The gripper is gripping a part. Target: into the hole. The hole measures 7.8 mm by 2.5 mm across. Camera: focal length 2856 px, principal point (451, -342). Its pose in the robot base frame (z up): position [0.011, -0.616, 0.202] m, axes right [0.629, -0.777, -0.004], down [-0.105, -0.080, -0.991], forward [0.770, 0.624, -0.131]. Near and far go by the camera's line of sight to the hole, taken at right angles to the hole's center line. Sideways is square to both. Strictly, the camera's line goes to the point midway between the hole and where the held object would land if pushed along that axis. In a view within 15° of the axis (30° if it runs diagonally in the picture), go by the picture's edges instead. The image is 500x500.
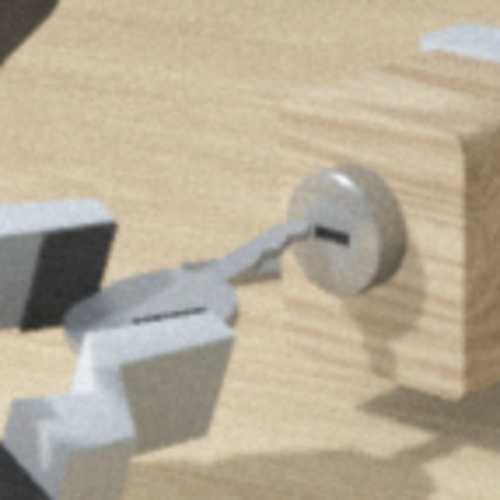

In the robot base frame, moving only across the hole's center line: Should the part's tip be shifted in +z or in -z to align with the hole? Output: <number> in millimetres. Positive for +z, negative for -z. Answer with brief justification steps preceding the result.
Move down in the image ≈ 3.2 mm, along [0.00, -0.46, -0.89]
Move away from the camera ≈ -4.5 mm, along [0.00, 0.89, -0.46]
z: 3.2 × -0.89 + -4.5 × -0.46 = -0.8 mm
Answer: -0.8

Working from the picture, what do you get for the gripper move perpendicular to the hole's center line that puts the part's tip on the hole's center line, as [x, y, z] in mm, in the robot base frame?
[0.0, -5.4, -0.9]

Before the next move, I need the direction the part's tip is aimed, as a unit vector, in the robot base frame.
[0.99, -0.03, 0.17]

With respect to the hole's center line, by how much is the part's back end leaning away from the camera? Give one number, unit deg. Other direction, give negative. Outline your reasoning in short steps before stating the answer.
If it were straight, the part would be seen about 45° from end-on
It's seen about 52° from end-on
Its back end leans 52 - 45 = 7° away from the camera, so its tip points towards the camera
Answer: 7

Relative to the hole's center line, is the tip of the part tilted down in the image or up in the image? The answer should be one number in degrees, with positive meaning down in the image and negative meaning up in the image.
-8

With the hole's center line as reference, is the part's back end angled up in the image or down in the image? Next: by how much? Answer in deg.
Down, 8°

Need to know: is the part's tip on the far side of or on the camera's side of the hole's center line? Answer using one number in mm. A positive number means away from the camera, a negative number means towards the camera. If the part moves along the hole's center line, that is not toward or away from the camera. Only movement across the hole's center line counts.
4.5

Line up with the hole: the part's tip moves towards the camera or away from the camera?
Towards

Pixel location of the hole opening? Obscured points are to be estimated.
(331, 235)

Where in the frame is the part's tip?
(305, 225)

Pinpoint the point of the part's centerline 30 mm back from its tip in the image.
(182, 300)

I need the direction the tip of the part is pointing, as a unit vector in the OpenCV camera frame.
[0.64, -0.27, 0.72]

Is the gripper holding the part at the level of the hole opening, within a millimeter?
Yes

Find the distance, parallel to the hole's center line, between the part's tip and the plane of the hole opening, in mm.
0.7 mm

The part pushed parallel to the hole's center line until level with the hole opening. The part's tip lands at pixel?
(308, 224)

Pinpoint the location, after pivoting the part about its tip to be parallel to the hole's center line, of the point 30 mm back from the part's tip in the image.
(184, 272)

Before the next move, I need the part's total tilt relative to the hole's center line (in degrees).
10°
